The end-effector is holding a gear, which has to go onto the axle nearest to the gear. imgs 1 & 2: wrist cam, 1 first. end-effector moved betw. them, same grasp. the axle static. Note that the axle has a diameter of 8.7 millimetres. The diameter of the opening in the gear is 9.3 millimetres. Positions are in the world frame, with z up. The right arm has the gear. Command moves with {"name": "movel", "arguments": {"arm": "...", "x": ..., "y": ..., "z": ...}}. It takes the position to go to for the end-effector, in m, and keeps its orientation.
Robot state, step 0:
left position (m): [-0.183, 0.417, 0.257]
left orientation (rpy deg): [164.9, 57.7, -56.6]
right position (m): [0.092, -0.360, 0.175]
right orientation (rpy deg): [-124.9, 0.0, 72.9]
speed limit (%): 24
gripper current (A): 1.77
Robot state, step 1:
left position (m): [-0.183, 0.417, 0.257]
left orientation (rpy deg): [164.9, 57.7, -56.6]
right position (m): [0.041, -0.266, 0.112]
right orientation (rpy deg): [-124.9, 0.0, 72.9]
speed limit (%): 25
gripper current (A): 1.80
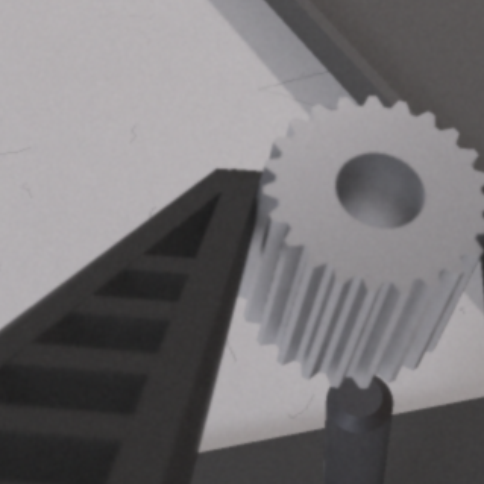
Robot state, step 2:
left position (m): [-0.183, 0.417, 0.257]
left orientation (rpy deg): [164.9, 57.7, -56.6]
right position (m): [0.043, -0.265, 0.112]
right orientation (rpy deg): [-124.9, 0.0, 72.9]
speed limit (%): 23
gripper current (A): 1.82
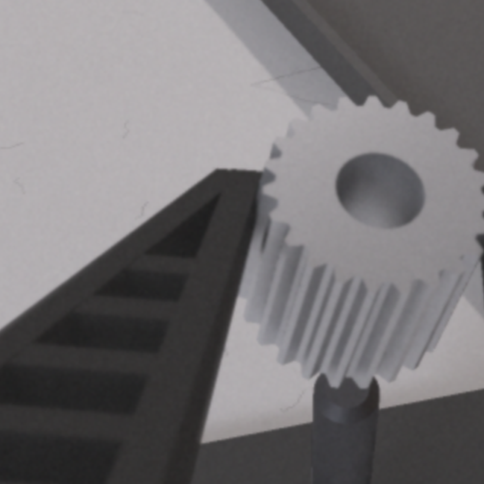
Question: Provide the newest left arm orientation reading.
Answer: [164.9, 57.7, -56.6]

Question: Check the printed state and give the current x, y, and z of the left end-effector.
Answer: [-0.183, 0.417, 0.257]
